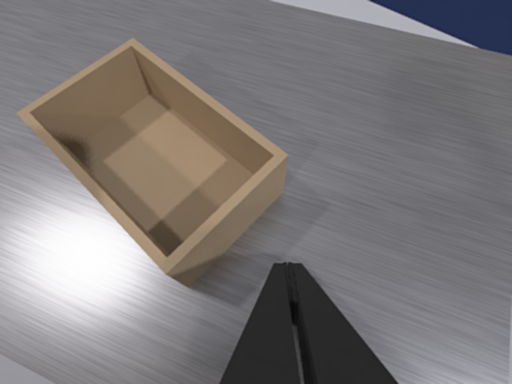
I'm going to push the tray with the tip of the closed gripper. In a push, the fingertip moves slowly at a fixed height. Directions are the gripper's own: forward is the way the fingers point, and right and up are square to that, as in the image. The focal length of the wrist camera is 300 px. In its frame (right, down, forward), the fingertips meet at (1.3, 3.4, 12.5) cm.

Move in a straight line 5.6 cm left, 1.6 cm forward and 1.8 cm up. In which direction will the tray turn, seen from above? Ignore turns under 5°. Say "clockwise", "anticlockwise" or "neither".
clockwise
